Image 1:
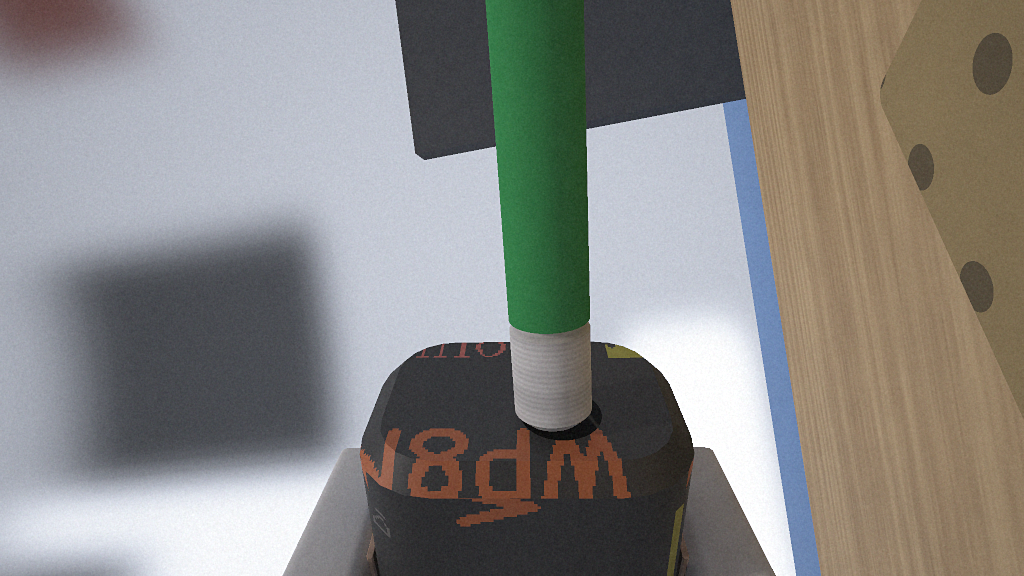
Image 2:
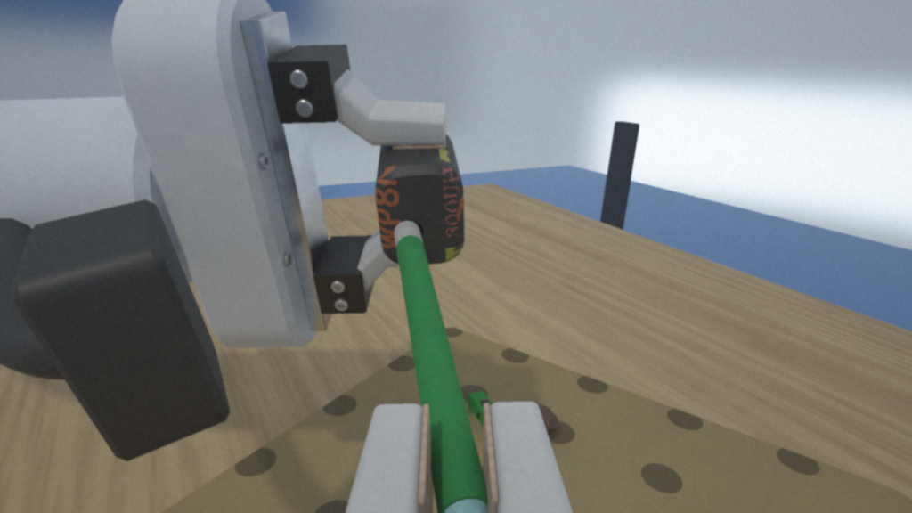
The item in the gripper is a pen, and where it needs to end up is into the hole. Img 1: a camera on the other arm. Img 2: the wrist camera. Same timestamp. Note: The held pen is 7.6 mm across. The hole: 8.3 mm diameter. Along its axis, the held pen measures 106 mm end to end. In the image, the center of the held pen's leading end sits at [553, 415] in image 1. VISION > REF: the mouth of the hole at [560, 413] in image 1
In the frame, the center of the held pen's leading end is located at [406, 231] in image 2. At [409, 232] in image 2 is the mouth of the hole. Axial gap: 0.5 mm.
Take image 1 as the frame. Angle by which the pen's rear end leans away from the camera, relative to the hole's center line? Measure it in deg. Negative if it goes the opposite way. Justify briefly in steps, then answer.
If it were straight, the pen would be seen about 53° from end-on
It's seen about 58° from end-on
Its rear end leans 58 - 53 = 5° further from the camera, so its leading end points nearer to the camera
Final answer: +5
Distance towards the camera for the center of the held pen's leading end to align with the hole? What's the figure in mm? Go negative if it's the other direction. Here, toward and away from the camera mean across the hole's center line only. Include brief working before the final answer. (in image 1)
Image 1: leading end at [553, 415], hole at [560, 413]
Image 2: leading end at [406, 231], hole at [409, 232]
Let g be the gap along the axis, d the offset away from image 1's camera, and s the offset to the right in image 1
s ≈ -0.7 mm
In image 1 it looks -0.2 mm out along the axis: 0.8 g + 0.6 d = -0.2
In image 2 it looks -0.9 mm across the axis (right is positive): 1.0 d - 0.01 s = -0.9
Solving: g = 0.4 mm, d = -0.9 mm
Final answer: -0.9
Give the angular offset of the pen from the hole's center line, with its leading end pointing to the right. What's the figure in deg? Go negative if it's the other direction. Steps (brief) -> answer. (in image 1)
Leading end at [553, 415]
30 mm back along its center line: [539, 99]
If it were straight, that would be at [559, 100]
The difference has a component of 20.8 px to the left
At about 12.54 px/mm, that's 20.8 / 12.54 = 1.7 mm
Its rear end leans asin(1.7 / 30) = 3° that way, so its leading end points to the right
Final answer: +3
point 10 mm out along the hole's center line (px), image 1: [562, 327]
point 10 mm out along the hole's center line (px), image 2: [410, 249]
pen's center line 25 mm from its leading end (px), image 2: [415, 272]
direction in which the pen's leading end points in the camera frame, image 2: [-0.17, -0.47, 0.87]
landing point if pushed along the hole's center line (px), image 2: [406, 230]
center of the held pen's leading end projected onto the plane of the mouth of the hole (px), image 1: [553, 419]
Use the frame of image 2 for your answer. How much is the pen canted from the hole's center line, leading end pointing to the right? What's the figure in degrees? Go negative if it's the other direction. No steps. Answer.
-5
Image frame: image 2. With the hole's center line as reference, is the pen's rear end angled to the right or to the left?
right
